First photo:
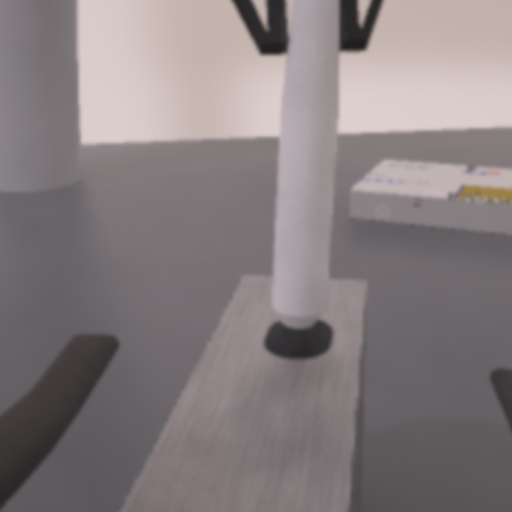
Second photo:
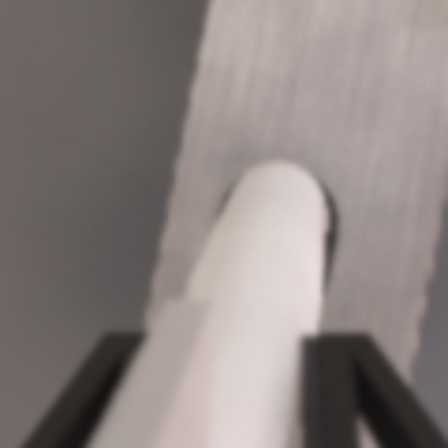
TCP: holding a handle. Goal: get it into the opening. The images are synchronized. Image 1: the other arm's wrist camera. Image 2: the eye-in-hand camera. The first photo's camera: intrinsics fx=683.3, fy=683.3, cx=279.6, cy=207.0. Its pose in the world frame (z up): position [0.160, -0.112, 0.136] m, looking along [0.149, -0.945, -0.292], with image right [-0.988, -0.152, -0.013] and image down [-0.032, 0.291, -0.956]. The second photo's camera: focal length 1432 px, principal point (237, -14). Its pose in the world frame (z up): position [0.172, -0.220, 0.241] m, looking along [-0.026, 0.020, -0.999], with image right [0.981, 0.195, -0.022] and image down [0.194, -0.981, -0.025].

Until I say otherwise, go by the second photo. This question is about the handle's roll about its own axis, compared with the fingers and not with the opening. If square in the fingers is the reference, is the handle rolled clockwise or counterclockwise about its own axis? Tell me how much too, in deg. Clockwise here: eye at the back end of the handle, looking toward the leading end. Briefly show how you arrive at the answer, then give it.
Across its leading end, its midline runs from (250, 224) to (307, 227)
Square in the fingers, that would run from (250, 225) to (307, 226)
So it's rolled about 2° clockwise
=> Clockwise, 2 degrees

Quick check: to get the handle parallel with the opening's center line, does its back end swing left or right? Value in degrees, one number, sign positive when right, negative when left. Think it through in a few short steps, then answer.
Leading end at (278, 225)
50 mm back along its center line: (245, 347)
If it were straight, that would be at (283, 310)
The difference has a component of 38.1 px left
At about 11.9 px/mm, that's 38.1 / 11.9 = 3.2 mm
Its back end leans asin(3.2 / 50) = 4° that way, so its leading end points right
=> 4

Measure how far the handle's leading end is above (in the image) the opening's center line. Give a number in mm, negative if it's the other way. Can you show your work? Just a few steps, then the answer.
Leading end at (278, 225), opening at (274, 245)
Gap along the axis ≈ 5.9 mm
Pushed straight in, it lands at (278, 218)
Its miss has a component of 26.4 px up in the image
Scale that way ≈ 8.16 px/mm
Offset = 26.4 / 8.16 = 3.2 mm
=> 3.2

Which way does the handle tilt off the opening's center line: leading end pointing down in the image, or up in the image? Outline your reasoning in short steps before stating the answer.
Leading end at (278, 225)
50 mm back along its center line: (245, 347)
If it were straight, that would be at (283, 310)
The difference has a component of 37.9 px down in the image
At about 11.97 px/mm, that's 37.9 / 11.97 = 3.2 mm
Its back end leans asin(3.2 / 50) = 4° that way, so its leading end points up in the image
=> Up

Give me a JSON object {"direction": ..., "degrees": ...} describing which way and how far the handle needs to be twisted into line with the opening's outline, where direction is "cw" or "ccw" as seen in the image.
{"direction": "cw", "degrees": 9}

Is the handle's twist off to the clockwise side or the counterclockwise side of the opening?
counterclockwise
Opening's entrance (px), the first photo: (299, 336)
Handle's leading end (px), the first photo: (297, 319)
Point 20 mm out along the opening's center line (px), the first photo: (298, 252)
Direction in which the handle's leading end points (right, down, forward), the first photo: [-0.05, 0.97, 0.23]
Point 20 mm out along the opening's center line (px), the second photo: (274, 273)
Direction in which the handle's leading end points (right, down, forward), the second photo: [0.09, -0.04, 1.00]
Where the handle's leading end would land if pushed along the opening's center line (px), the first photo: (297, 344)
